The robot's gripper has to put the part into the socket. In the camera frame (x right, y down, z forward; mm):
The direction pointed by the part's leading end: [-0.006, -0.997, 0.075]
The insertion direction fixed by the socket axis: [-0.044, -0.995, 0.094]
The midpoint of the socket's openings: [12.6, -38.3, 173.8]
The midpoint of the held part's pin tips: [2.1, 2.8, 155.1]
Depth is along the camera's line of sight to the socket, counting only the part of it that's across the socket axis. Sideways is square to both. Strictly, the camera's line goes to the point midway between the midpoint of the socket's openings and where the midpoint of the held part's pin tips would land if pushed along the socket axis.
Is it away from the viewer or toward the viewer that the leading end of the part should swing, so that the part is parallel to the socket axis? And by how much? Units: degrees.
Away, 1.0°
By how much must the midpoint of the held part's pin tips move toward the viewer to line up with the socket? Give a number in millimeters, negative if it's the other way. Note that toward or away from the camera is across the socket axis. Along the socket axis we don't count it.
-15
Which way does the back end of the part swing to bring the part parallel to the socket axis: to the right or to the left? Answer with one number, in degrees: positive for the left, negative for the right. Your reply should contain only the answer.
-2.3
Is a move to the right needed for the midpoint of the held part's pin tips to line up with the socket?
Yes
